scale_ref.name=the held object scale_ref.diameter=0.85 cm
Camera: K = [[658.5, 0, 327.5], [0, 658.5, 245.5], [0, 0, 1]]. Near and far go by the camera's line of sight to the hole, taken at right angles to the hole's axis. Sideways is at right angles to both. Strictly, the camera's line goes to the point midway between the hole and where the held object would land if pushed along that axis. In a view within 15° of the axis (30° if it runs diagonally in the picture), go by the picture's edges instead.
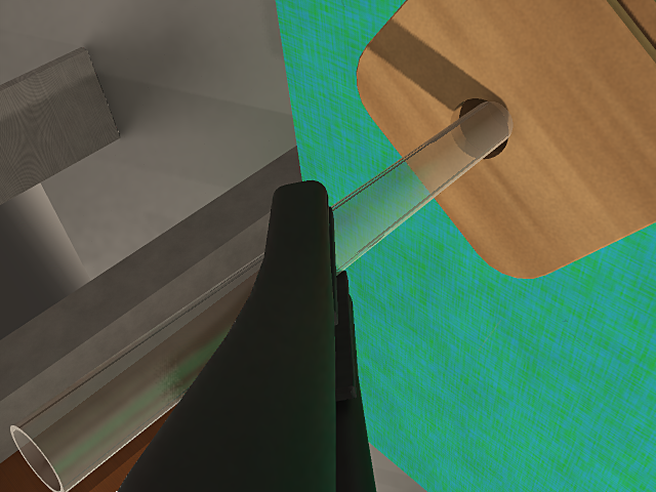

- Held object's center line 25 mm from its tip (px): [423, 173]
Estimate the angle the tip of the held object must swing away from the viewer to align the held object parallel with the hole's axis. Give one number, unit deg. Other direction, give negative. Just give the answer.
+1
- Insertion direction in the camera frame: [0.61, -0.47, 0.64]
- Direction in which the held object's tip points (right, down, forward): [0.62, -0.46, 0.64]
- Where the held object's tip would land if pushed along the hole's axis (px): [496, 119]
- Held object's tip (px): [492, 122]
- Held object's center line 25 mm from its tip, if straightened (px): [425, 174]
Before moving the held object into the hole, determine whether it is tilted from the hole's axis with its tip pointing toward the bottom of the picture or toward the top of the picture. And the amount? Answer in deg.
1° down
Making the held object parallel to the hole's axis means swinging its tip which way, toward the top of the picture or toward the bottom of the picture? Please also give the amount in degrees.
1° up
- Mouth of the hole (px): [478, 129]
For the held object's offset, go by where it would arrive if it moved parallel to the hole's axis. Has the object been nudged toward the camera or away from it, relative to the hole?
Toward it
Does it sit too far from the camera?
No.
